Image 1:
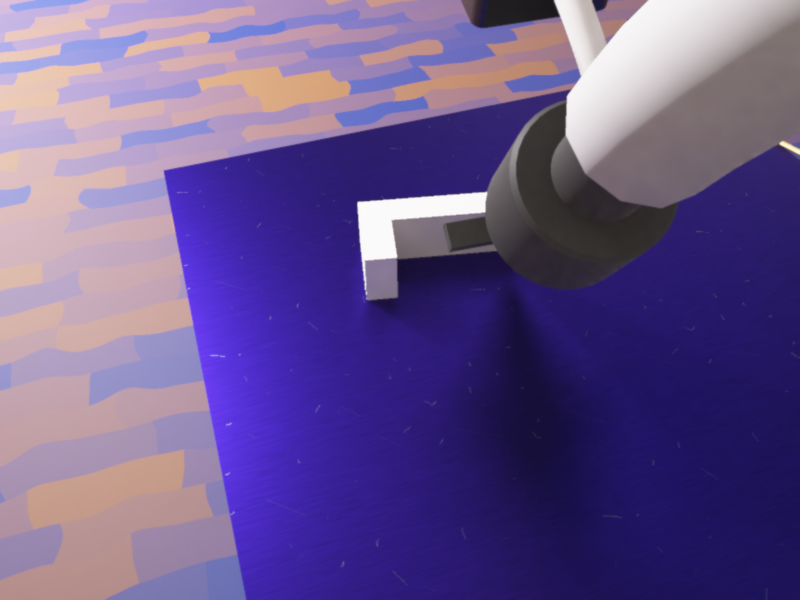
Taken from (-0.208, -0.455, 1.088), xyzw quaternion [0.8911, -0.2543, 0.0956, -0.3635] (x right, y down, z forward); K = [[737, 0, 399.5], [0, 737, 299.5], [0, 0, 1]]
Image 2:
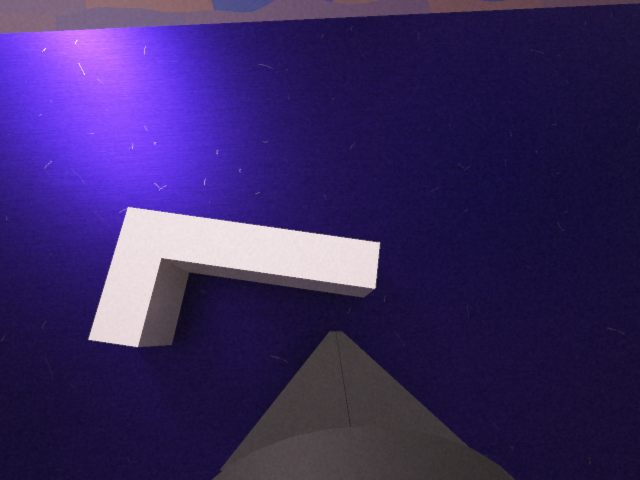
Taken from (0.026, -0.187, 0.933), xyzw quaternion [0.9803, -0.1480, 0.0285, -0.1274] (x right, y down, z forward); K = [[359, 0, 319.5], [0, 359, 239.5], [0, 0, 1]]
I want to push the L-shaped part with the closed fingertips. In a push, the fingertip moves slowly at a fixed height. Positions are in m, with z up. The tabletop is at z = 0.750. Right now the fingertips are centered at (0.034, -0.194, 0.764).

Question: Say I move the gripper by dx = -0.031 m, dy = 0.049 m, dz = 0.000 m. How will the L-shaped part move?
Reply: It slides, and turns counterclockwise by about 15° (seen from above).

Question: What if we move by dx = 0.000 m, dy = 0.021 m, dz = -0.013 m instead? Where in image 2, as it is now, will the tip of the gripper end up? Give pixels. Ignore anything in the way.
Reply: (320, 304)

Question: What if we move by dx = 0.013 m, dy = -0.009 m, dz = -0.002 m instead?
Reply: (369, 358)
